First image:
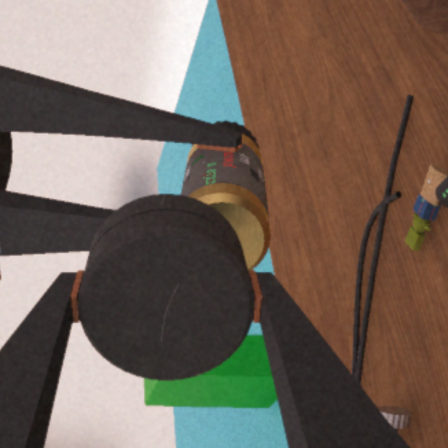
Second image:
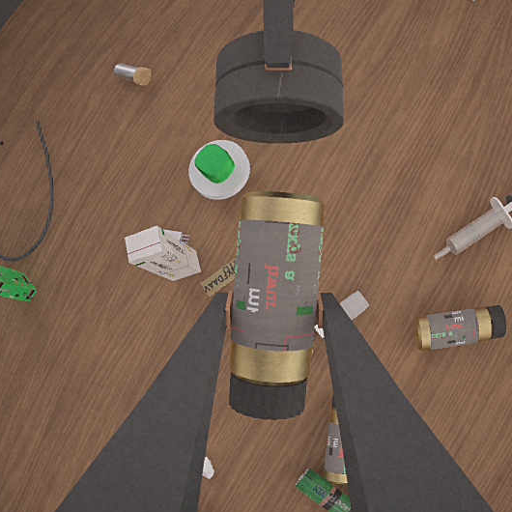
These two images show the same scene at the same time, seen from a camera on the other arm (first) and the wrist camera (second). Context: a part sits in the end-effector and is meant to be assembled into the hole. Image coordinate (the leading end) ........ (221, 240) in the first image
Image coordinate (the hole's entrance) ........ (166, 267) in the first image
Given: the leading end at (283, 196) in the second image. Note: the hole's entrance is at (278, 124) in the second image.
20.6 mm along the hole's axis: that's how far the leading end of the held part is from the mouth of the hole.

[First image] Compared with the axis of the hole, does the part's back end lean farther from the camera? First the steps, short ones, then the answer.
Leading end at (221, 240)
50 mm back along its center line: (224, 177)
If it were straight, that would be at (210, 186)
The difference has a component of 8.8 px closer to the camera
At about 2.55 px/mm, that's 8.8 / 2.55 = 3.5 mm
Its back end leans asin(3.5 / 50) = 4° that way, so its leading end points farther from the camera
So: No

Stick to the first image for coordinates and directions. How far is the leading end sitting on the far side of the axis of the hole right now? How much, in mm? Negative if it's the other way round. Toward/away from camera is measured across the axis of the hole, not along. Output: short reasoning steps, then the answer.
The first image: leading end at (221, 240), hole at (166, 267)
The second image: leading end at (283, 196), hole at (278, 124)
Let g be the gap along the axis, d the offset away from the first image's camera, and s the offset to the right in the first image
s ≈ 16.4 mm
In the first image it looks 7.9 mm out along the axis: 0.44 g - 0.89 d + 0.1 s = 7.9
In the second image it looks 25.1 mm out along the axis: 0.94 g + 0.03 d + 0.35 s = 25.1
Solving: g = 20.5 mm, d = 3.1 mm
So: 3.1

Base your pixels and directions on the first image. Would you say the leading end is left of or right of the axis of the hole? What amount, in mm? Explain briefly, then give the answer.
Leading end at (221, 240), hole at (166, 267)
Gap along the axis ≈ 20.6 mm
Pushed straight in, it lands at (228, 271)
Its miss has a component of 61.1 px right
Scale that way ≈ 3.73 px/mm
Offset = 61.1 / 3.73 = 16.4 mm
So: Right, 16.4 mm

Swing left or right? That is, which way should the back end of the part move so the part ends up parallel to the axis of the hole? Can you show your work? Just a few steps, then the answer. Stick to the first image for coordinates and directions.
Leading end at (221, 240)
50 mm back along its center line: (224, 177)
If it were straight, that would be at (210, 186)
The difference has a component of 14.2 px right
At about 2.69 px/mm, that's 14.2 / 2.69 = 5.3 mm
Its back end leans asin(5.3 / 50) = 6° that way, so its leading end points left
So: Left

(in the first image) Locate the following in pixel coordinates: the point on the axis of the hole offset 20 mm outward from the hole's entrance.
(166, 237)

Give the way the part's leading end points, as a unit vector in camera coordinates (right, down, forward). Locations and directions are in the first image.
[-0.10, 0.47, -0.88]

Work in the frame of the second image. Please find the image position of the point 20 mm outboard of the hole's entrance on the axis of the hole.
(278, 183)

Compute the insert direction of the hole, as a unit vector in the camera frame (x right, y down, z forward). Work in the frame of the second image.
[0.00, -1.00, 0.05]

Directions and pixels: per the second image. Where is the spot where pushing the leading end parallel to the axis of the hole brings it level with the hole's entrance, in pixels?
(283, 140)
